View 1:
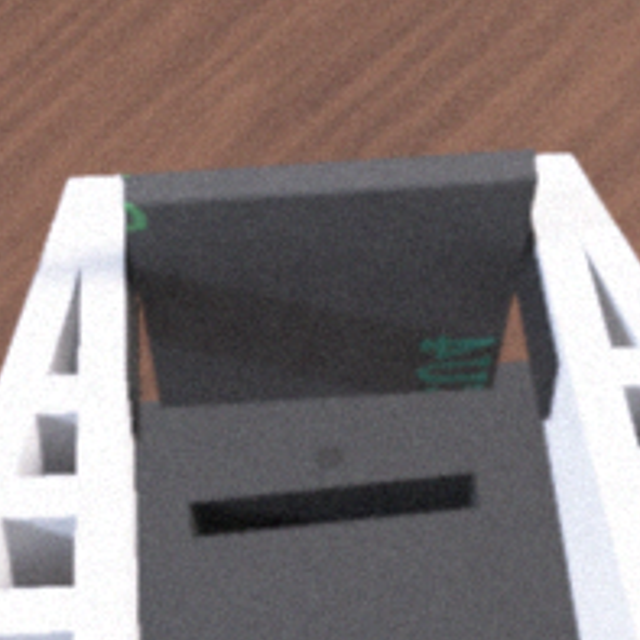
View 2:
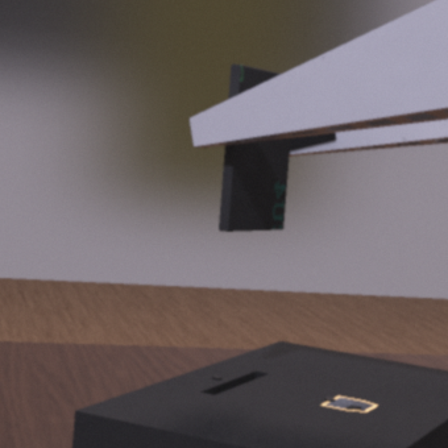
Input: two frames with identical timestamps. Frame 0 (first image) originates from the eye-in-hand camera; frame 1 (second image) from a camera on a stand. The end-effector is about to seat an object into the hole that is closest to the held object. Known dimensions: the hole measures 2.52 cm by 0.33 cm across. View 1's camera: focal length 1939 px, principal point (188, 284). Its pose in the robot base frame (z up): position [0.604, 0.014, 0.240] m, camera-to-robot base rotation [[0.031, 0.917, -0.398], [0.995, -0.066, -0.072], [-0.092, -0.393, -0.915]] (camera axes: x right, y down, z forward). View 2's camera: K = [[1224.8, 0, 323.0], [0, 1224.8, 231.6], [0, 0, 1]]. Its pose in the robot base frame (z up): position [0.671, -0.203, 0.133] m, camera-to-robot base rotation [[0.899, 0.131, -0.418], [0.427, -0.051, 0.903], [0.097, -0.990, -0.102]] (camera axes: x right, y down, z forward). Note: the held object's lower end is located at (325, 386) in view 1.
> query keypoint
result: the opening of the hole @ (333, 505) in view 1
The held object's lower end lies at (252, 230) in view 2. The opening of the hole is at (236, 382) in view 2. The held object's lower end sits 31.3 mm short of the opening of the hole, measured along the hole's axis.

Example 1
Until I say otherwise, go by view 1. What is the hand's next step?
Swing the object's upper end 2° to the left, pivoting on its lower end. Turn it 2° anticlockwise, as seen from its upper end. Then slide it straight in.
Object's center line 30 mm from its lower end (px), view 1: (328, 192)
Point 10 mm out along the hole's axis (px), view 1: (330, 470)
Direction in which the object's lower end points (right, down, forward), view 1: [0.06, 0.43, 0.90]
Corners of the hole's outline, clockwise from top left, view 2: (199, 392), (255, 371), (269, 373), (214, 395)
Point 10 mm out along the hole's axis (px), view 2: (240, 334)
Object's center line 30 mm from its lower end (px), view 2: (264, 80)
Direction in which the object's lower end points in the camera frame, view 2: [-0.08, 1.00, 0.06]
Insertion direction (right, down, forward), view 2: [-0.10, 0.99, 0.10]
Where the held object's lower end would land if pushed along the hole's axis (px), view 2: (238, 382)
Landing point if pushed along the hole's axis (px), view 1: (335, 509)
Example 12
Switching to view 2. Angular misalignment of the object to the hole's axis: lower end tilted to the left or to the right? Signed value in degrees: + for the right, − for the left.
1
